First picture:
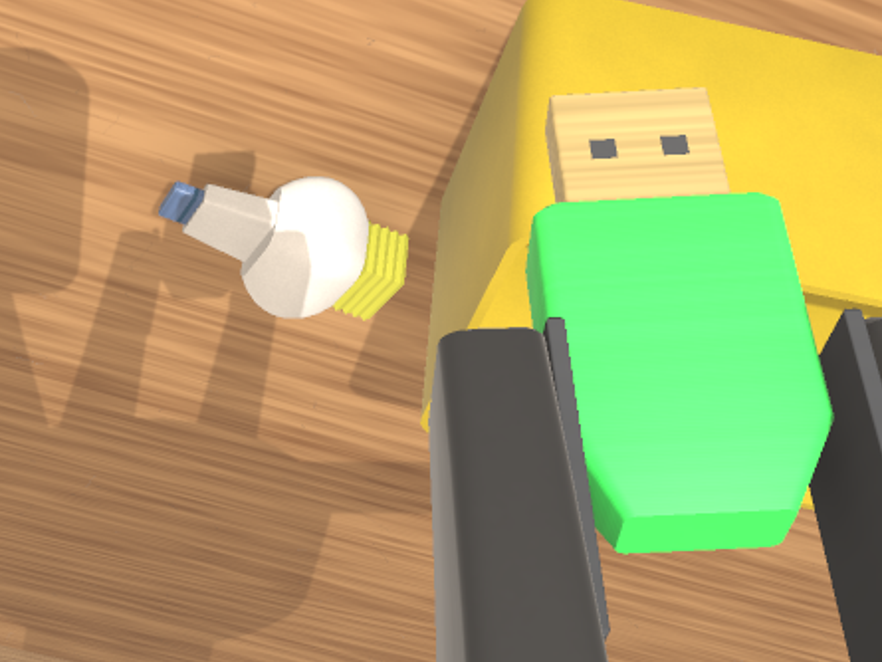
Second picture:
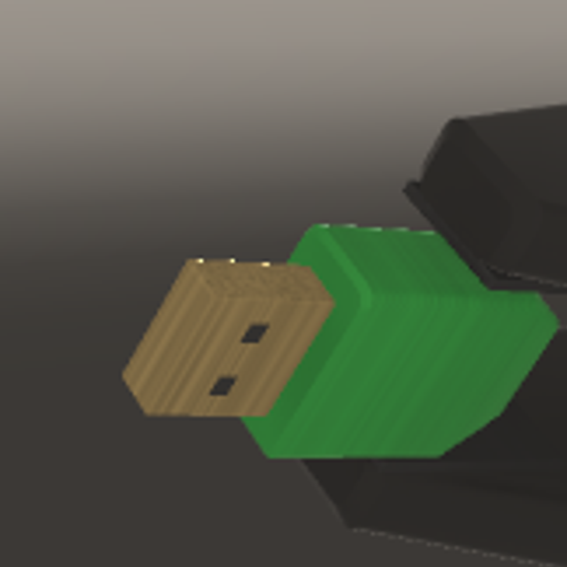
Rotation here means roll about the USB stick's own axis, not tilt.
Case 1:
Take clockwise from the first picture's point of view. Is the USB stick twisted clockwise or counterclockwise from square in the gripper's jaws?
Counterclockwise
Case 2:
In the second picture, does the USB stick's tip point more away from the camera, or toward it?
Toward
